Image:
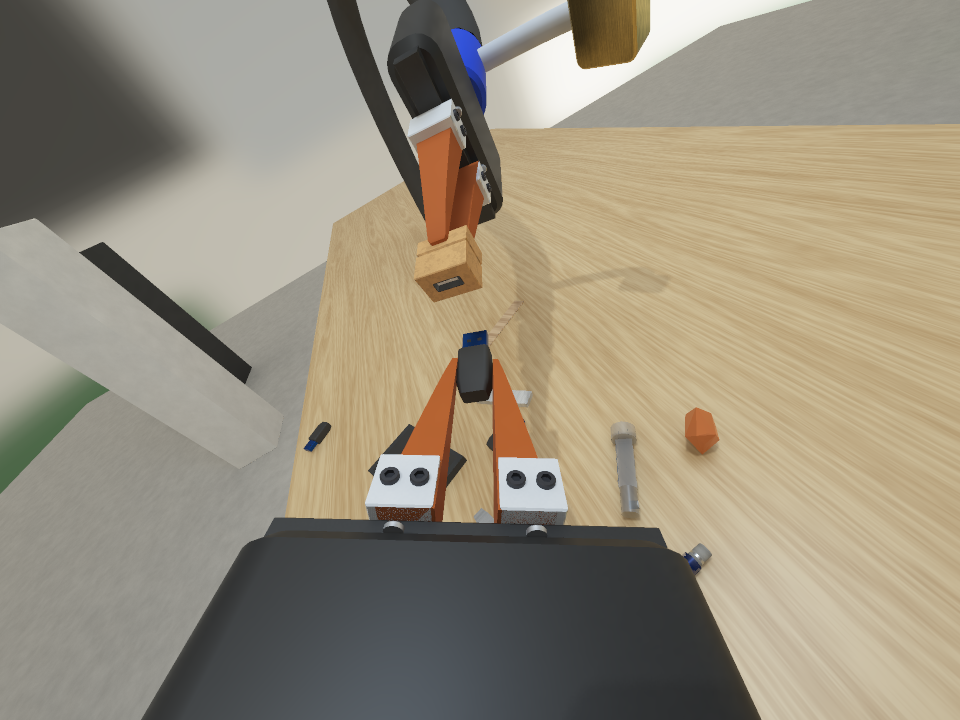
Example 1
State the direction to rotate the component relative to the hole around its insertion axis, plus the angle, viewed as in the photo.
counterclockwise, 9°
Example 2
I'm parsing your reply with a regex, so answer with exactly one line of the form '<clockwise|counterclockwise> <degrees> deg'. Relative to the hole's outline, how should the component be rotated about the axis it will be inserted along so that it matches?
counterclockwise 9 deg
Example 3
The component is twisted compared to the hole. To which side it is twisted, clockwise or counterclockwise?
Clockwise
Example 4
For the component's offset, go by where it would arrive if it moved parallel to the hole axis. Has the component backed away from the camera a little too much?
Yes
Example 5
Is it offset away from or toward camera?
Away
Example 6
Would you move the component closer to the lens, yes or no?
Yes
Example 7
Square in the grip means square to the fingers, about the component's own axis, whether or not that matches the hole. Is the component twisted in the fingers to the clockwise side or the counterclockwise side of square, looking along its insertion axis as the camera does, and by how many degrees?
the counterclockwise side, 15 degrees
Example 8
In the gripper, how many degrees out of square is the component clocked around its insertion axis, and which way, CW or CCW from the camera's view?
15° CCW
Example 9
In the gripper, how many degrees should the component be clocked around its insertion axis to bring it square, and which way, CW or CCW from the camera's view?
15° CW
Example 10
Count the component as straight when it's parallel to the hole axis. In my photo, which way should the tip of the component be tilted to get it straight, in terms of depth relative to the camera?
Toward the camera
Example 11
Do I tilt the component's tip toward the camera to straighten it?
Yes.
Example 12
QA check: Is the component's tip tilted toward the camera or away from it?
The tip is tilted 10° away from the camera.
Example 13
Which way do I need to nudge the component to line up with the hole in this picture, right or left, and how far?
Left, 12.9 mm
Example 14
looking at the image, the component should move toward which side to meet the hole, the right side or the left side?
the left side
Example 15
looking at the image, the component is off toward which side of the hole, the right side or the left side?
the right side
